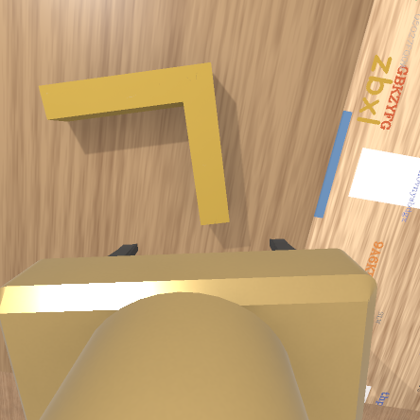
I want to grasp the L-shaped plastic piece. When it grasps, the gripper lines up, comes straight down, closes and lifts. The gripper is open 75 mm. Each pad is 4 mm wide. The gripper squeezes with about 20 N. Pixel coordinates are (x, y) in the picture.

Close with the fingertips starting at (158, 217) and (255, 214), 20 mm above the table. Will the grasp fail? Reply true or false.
false
